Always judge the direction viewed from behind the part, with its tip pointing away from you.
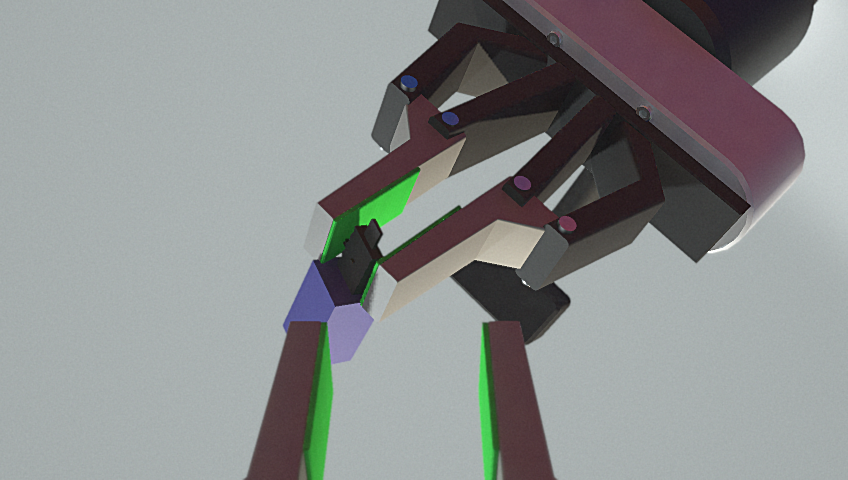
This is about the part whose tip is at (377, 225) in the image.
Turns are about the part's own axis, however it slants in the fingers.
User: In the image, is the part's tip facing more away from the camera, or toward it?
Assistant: toward
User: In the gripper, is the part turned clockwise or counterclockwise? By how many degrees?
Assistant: counterclockwise, 21 degrees
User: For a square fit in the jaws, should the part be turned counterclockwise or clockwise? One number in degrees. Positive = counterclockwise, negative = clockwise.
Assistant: -21
